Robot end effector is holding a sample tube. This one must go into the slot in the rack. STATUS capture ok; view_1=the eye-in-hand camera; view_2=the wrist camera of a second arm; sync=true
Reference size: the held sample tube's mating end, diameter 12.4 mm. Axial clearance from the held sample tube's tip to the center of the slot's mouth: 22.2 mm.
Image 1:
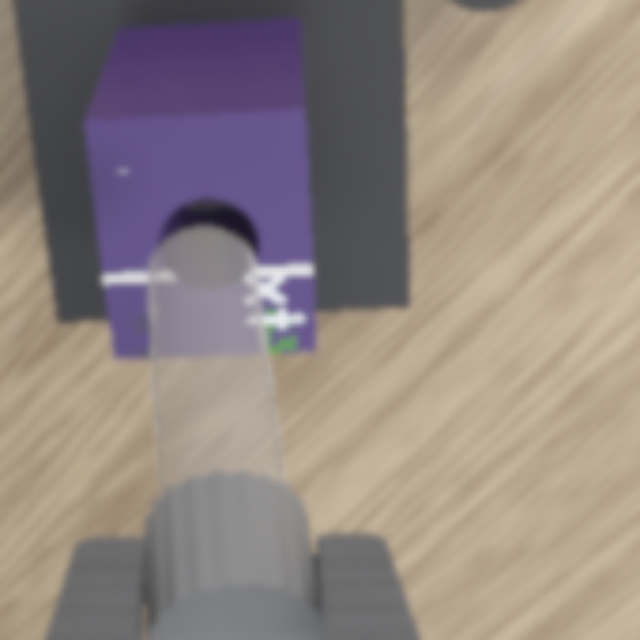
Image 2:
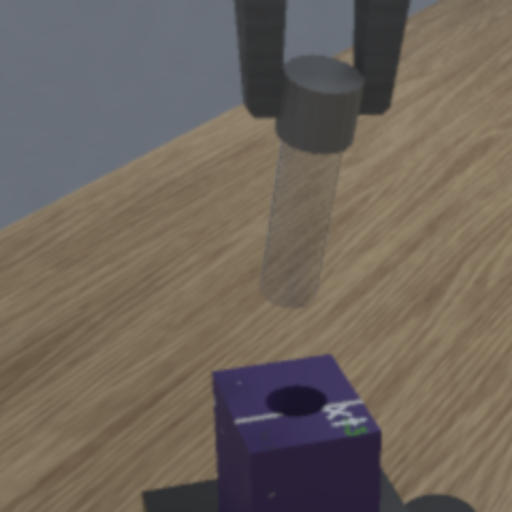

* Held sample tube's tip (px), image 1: [201, 266]
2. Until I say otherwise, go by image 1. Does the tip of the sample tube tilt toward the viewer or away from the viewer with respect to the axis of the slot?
Toward
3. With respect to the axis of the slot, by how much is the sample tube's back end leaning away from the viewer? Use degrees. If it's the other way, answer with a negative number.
12
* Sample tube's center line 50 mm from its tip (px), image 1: [234, 623]
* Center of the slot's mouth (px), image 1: [209, 244]
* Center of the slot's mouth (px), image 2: [296, 400]
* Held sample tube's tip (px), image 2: [287, 292]
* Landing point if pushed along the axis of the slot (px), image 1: [210, 188]
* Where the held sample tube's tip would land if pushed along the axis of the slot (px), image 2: [289, 382]
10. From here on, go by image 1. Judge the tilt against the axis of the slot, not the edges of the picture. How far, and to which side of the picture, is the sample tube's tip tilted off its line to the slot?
7° to the left
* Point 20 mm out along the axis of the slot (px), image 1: [201, 318]
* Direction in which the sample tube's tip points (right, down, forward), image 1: [-0.05, -0.61, 0.79]
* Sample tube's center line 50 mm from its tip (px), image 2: [322, 80]
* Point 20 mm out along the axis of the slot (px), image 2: [295, 318]
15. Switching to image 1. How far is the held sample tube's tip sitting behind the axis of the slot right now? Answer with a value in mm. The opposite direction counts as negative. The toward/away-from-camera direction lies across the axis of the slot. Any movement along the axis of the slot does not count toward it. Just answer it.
-8.1
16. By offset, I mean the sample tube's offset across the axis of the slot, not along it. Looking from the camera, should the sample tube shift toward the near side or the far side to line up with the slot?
Far side
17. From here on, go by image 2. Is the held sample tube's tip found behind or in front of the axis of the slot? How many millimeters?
Behind, 8.0 mm
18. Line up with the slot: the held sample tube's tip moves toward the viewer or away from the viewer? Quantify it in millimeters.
Toward, 8.0 mm
